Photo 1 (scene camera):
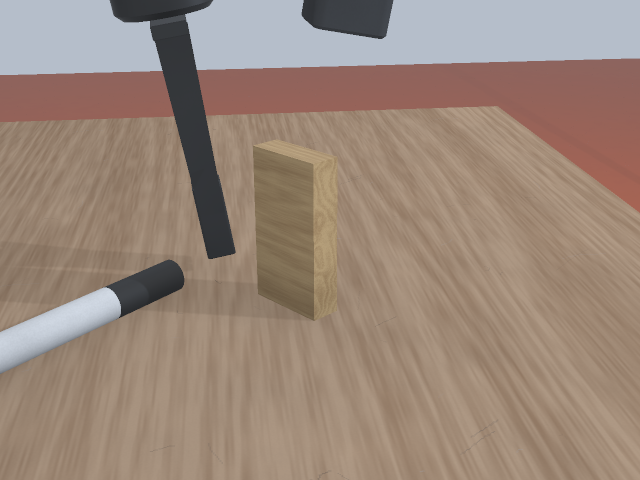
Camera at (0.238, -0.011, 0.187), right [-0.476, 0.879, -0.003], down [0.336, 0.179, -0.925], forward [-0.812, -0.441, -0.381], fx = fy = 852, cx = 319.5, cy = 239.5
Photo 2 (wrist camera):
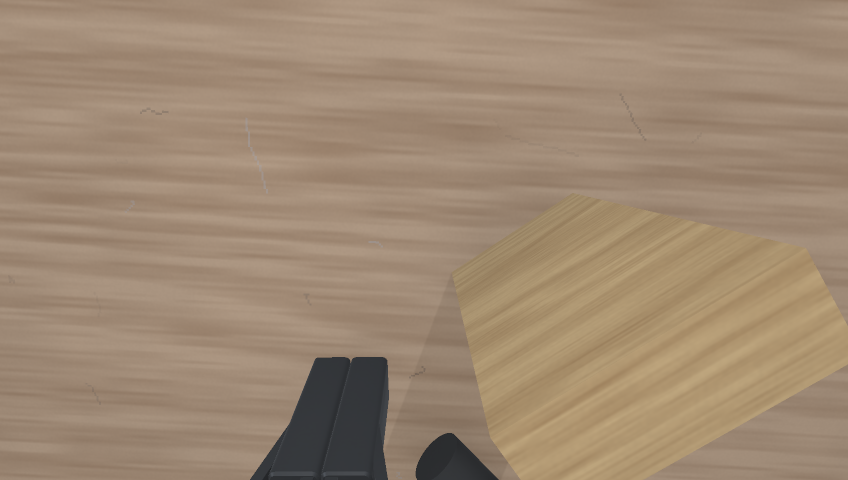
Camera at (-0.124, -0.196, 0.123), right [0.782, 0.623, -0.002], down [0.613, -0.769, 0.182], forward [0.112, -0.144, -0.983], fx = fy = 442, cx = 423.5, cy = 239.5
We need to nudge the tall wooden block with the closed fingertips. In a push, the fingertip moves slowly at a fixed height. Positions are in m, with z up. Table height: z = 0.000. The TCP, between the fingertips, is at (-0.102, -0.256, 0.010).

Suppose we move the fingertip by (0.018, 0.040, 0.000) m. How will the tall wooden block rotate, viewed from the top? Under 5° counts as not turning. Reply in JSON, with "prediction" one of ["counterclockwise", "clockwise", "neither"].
{"prediction": "counterclockwise"}

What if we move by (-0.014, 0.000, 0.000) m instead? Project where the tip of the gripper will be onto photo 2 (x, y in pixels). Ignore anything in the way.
(312, 350)

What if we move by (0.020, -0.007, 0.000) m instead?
(393, 437)
